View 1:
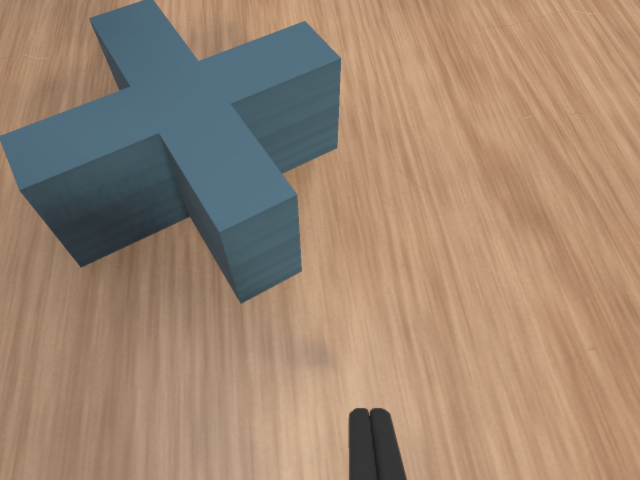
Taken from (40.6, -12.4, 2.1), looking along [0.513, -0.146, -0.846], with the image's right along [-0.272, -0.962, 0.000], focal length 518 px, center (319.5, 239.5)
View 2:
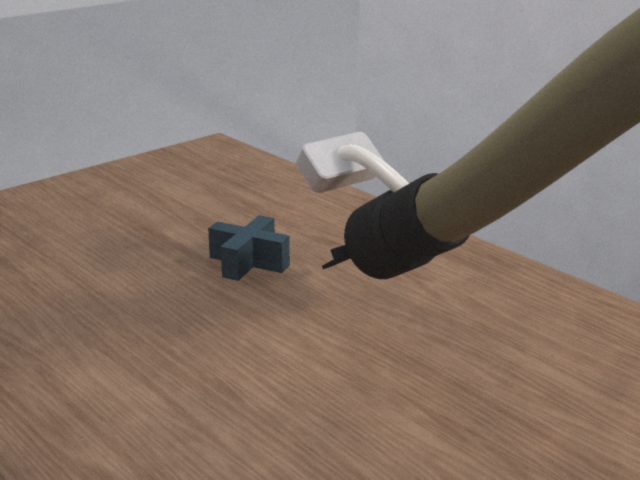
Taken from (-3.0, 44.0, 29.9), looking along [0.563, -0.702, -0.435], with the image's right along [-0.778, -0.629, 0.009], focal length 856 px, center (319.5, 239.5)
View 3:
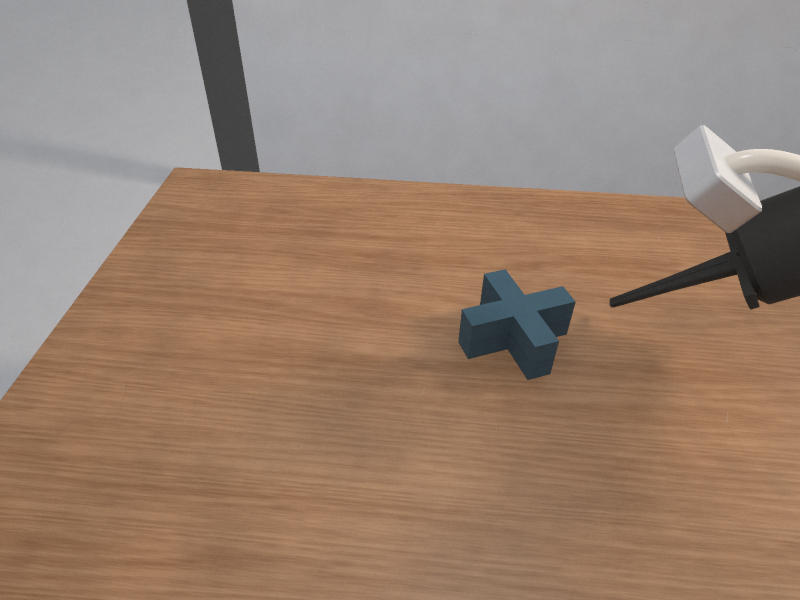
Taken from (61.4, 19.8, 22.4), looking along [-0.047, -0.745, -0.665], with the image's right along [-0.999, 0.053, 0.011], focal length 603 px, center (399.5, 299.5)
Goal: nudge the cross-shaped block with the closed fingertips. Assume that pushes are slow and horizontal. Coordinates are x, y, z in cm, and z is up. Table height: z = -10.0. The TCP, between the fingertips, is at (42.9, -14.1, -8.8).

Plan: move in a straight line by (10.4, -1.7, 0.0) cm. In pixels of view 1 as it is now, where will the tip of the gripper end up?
(315, 71)

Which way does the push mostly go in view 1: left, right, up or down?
up

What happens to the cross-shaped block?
It slides, and turns counterclockwise by about 25° (seen from above).
